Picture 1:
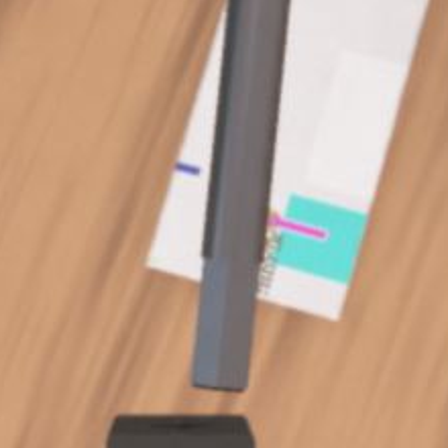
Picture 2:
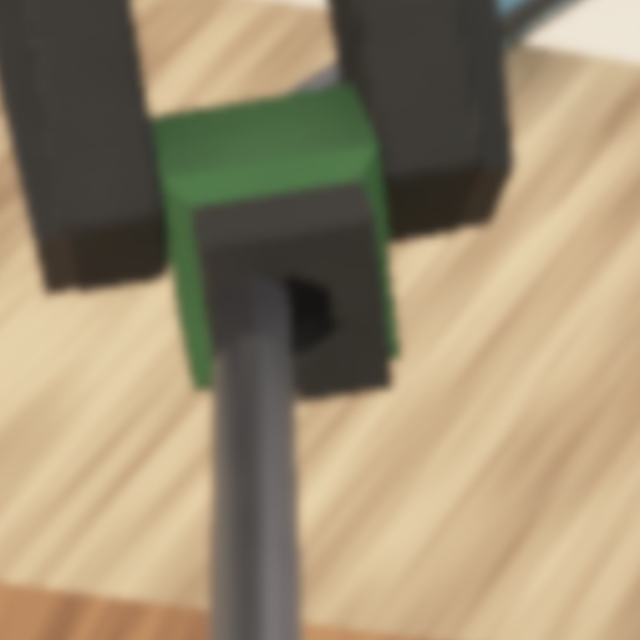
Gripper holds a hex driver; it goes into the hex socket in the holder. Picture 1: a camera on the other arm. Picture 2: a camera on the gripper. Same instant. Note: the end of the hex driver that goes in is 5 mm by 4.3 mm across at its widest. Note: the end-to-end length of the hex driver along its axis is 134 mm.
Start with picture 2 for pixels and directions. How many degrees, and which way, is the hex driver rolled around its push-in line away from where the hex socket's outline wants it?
7° clockwise.

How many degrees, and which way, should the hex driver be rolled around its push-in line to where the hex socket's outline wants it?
7° counterclockwise.

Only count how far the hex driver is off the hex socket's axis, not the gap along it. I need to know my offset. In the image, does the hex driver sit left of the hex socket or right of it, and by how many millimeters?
Left of it, 2.6 mm

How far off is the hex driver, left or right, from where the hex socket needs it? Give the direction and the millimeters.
2.6 mm left

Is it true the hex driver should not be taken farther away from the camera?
No

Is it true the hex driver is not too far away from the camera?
Yes

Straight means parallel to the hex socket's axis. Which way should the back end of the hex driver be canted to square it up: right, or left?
It should be canted right.

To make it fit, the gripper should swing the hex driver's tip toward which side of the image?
Left
